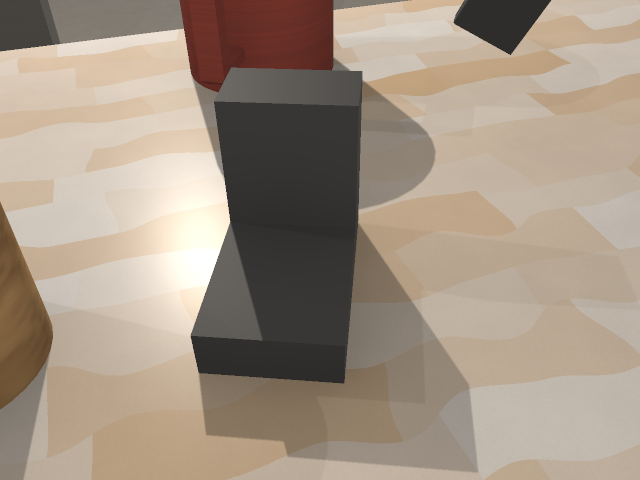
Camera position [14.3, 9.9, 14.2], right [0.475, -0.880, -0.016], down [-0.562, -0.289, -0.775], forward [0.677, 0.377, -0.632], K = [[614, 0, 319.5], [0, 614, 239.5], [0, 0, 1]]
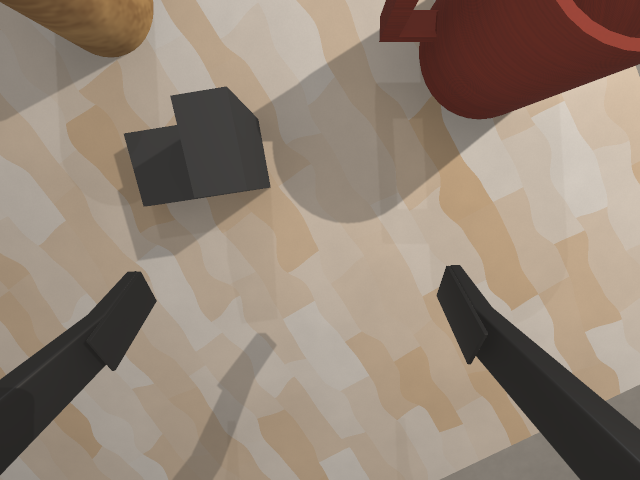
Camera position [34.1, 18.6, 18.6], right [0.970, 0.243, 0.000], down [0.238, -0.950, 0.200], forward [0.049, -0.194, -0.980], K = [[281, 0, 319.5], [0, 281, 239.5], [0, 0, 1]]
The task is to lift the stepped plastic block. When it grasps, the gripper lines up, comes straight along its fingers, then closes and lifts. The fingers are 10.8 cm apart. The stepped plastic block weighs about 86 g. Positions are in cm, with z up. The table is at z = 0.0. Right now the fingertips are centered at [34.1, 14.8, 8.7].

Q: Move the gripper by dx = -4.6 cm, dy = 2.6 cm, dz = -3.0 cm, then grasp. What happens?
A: It's held firmly, and lifts cleanly.
